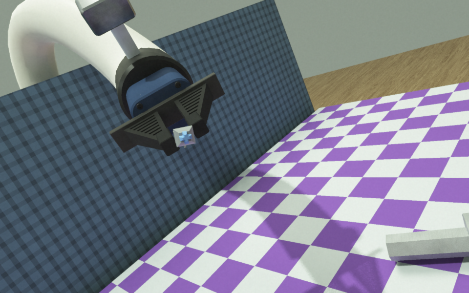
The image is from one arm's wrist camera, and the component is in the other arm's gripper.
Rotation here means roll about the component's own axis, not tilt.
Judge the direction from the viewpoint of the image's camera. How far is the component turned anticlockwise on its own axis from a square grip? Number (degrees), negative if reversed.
-19.1

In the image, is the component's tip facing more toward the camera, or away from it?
toward

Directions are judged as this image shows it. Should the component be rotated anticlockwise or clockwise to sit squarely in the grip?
anticlockwise

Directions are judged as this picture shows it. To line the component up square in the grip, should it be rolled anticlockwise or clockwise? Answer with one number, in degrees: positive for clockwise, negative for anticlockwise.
-19.1

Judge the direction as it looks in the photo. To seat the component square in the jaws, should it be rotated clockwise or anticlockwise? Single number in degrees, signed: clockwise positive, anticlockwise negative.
-19.1
